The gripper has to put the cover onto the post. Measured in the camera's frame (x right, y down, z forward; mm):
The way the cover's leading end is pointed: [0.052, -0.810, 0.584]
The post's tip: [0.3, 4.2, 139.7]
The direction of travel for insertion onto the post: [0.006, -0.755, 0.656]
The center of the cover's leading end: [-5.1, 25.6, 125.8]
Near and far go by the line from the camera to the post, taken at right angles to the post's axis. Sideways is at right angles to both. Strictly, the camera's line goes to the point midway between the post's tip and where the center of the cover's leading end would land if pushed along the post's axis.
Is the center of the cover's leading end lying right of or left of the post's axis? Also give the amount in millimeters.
left, 5.2 mm
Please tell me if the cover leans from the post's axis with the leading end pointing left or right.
right
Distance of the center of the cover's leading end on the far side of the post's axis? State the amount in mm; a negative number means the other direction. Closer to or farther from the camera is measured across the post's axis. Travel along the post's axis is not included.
3.7
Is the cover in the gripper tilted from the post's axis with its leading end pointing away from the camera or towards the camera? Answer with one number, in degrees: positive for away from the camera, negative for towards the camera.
-5.3
